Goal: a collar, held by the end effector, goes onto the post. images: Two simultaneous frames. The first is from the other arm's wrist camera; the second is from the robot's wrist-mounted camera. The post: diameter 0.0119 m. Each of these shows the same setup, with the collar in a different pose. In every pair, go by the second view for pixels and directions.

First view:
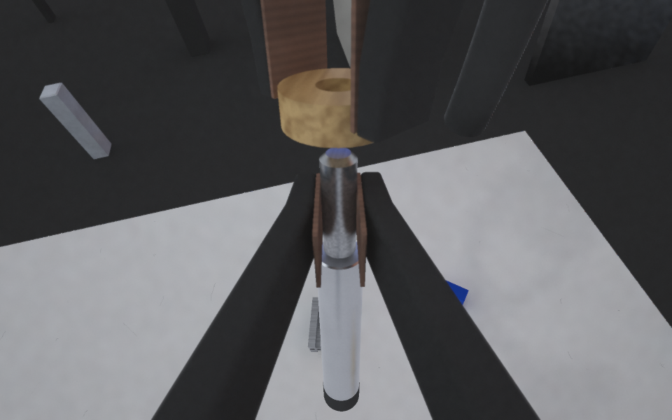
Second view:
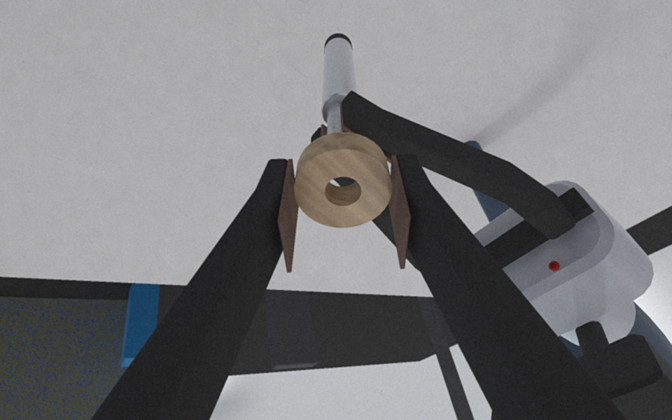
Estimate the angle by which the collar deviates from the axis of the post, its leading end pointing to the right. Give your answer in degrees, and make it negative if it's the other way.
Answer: 0.0
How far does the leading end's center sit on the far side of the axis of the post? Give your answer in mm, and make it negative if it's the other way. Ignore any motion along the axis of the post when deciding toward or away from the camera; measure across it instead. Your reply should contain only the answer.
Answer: 0.0
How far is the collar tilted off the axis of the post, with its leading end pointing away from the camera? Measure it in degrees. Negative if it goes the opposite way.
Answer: 0.0
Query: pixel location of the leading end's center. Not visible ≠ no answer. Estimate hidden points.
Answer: [342, 172]
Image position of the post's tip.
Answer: [341, 158]
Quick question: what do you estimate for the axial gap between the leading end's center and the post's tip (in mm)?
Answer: 9.5 mm

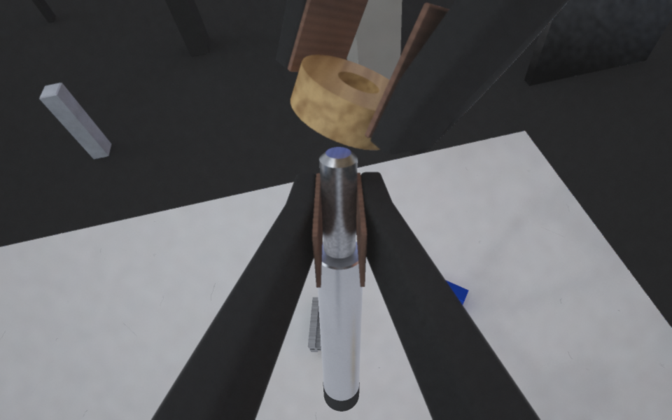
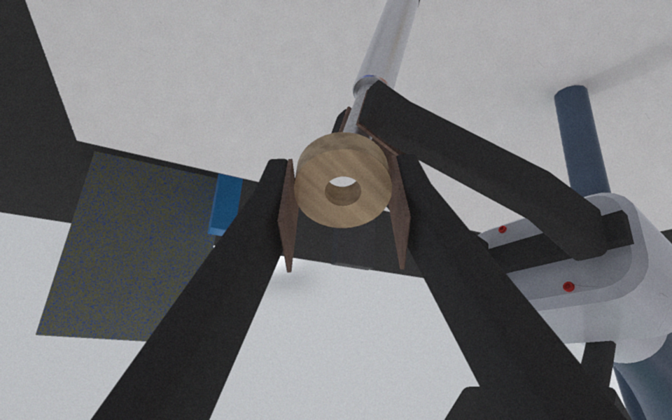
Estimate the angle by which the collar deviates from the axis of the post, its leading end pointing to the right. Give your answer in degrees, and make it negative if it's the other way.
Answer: -11.7
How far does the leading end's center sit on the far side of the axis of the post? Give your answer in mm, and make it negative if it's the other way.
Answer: -2.4
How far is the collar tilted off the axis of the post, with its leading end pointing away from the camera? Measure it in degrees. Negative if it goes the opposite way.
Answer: 17.7
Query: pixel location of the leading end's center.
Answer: [342, 172]
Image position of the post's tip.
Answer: [349, 157]
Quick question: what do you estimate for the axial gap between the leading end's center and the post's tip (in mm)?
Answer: 10.4 mm

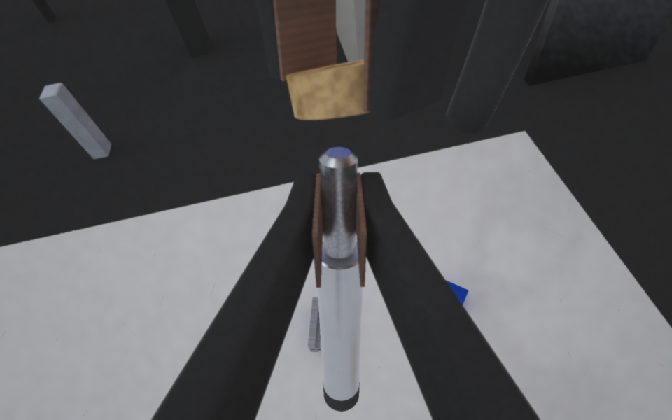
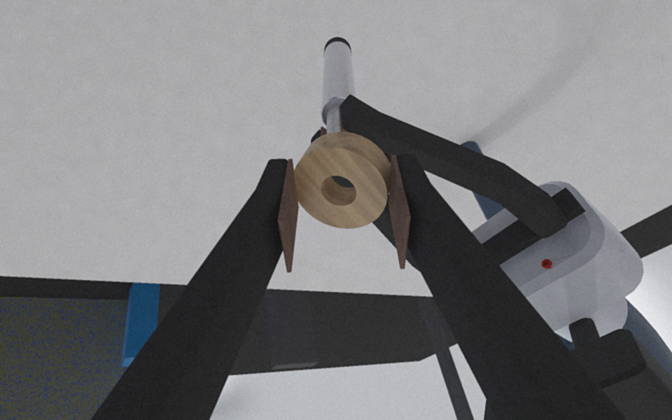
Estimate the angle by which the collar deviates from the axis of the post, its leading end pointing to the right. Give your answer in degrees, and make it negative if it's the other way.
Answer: 15.1
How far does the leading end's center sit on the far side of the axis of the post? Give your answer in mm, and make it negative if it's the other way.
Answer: -3.4
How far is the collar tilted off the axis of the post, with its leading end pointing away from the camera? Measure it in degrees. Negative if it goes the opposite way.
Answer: 1.7
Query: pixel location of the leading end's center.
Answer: [346, 173]
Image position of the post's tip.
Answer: [340, 160]
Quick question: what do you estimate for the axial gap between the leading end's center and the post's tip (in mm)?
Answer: 14.2 mm

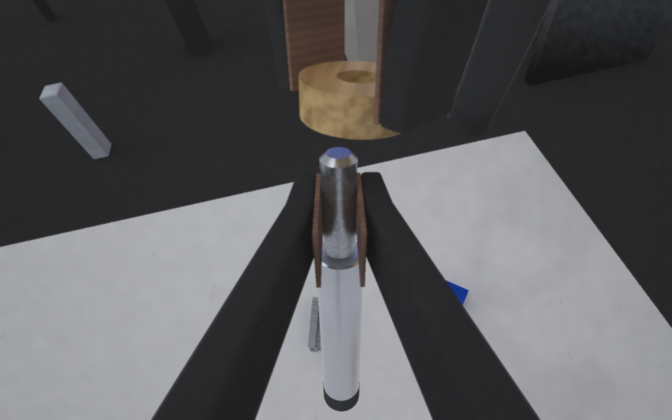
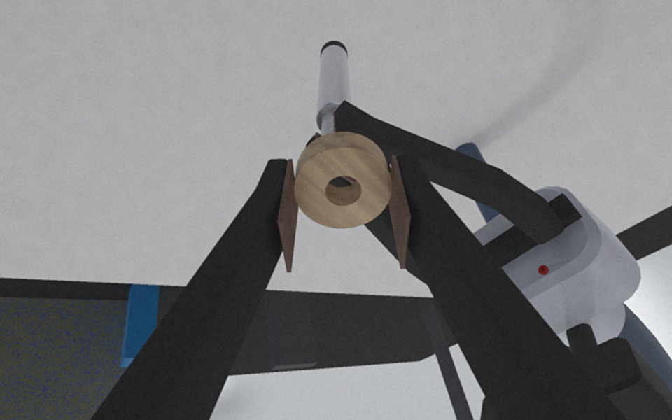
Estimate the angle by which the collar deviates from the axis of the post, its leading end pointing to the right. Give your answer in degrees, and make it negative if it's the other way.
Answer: -1.7
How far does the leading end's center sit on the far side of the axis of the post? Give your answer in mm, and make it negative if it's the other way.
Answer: -4.8
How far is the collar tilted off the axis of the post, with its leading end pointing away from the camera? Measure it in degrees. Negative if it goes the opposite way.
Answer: 1.9
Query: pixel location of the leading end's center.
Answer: [341, 173]
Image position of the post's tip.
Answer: [334, 167]
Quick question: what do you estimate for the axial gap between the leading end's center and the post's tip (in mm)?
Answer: 11.3 mm
